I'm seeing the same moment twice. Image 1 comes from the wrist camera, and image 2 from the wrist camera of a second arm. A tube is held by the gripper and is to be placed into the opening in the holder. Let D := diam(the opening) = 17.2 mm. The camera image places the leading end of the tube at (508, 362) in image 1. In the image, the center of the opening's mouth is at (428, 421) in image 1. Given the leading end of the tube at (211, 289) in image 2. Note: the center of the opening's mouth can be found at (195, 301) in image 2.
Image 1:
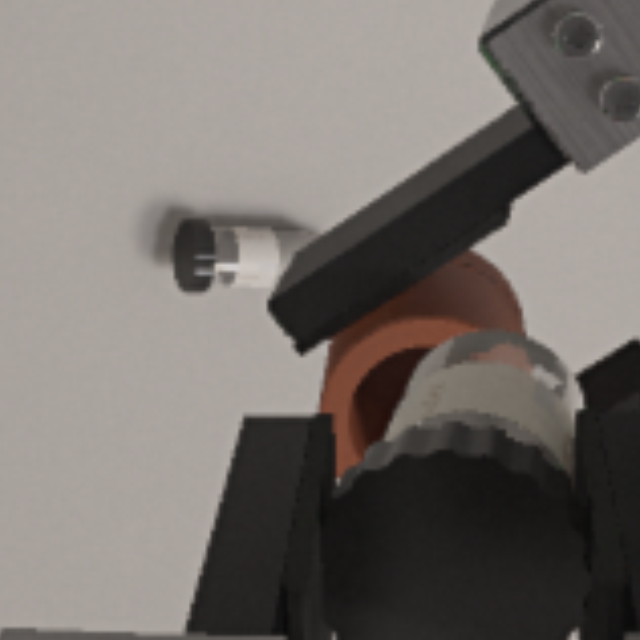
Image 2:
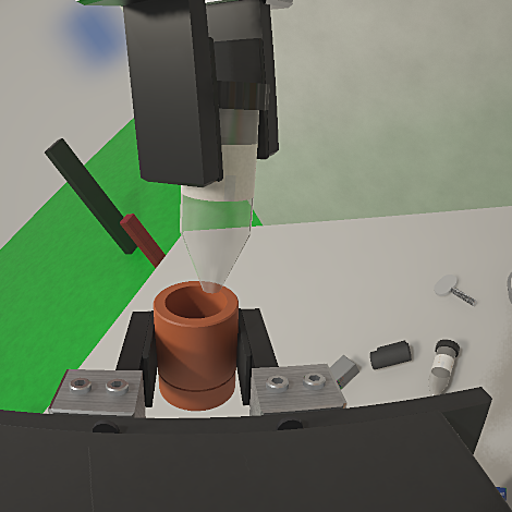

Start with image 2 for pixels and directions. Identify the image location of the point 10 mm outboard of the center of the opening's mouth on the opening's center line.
(195, 269)
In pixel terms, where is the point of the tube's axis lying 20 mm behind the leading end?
(216, 209)
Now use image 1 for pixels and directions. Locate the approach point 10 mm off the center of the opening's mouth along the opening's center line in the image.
(428, 456)
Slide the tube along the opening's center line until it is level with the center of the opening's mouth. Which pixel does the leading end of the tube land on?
(503, 329)
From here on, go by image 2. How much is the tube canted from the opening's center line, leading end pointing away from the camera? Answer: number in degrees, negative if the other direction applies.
-6.3
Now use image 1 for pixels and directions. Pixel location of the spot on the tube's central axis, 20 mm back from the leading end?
(488, 436)
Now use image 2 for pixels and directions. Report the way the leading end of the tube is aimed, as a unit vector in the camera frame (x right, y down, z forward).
[-0.03, 0.97, 0.26]
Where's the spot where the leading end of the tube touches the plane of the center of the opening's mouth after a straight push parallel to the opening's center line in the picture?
(211, 326)
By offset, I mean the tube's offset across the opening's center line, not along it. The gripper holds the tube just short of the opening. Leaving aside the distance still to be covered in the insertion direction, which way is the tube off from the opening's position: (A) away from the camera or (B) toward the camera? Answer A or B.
B
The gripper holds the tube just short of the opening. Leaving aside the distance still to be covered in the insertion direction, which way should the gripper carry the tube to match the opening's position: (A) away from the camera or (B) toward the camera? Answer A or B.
A
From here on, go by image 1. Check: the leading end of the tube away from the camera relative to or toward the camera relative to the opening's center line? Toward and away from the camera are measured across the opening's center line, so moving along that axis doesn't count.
toward
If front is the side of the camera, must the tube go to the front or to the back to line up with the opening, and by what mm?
To the back, 9.8 mm.
